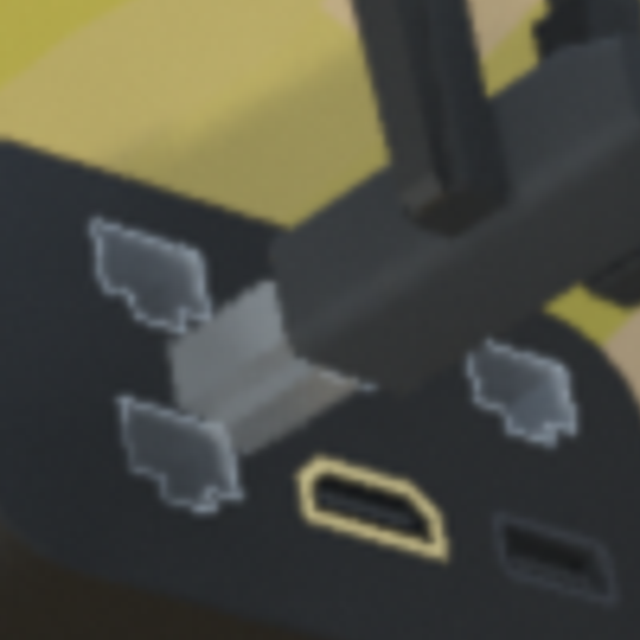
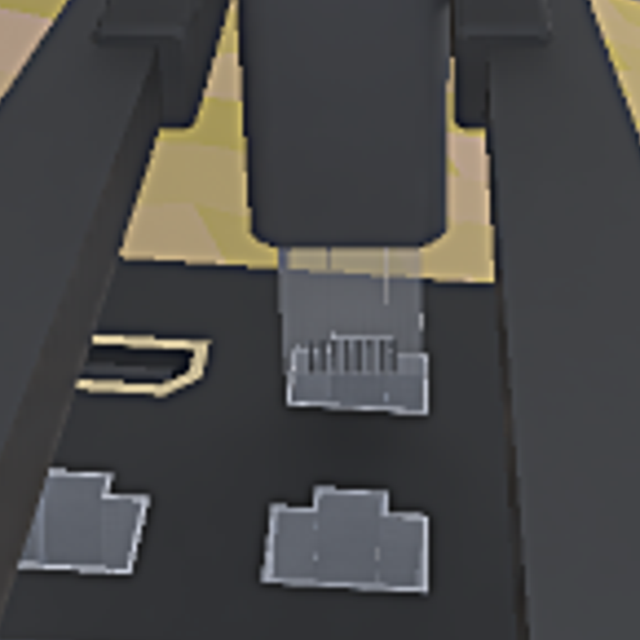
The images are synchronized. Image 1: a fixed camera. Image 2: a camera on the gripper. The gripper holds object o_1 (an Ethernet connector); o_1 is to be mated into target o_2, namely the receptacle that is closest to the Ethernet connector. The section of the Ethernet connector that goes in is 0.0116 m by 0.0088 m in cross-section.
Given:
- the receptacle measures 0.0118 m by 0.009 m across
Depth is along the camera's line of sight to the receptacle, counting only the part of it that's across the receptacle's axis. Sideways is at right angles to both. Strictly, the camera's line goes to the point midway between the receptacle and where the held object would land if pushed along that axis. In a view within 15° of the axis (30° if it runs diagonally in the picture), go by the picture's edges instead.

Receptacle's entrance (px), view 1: (179, 449)
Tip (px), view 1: (218, 395)
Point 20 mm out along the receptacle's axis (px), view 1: (321, 343)
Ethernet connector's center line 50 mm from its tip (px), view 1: (627, 130)
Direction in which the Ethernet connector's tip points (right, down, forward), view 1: [-0.60, 0.48, 0.64]
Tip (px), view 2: (355, 351)
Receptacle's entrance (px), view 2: (359, 380)
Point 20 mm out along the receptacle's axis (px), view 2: (374, 193)
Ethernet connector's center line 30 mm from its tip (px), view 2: (346, 44)
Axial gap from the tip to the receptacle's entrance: 6 mm
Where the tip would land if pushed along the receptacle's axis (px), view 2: (351, 401)
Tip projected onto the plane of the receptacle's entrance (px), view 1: (180, 424)

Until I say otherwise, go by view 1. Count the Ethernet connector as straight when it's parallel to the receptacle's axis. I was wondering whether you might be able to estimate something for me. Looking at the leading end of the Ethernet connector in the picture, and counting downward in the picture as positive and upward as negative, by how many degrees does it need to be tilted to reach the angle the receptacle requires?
+3°

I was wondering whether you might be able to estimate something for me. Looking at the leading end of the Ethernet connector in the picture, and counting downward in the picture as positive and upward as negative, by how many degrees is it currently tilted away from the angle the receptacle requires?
-3°

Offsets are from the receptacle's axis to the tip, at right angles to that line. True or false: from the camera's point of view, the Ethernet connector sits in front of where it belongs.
False

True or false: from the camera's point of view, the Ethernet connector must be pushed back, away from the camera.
False

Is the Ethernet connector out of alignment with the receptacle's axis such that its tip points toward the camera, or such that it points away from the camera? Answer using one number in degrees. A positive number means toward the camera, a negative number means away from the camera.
4

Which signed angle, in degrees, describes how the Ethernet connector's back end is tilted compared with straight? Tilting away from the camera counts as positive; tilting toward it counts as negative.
+4°
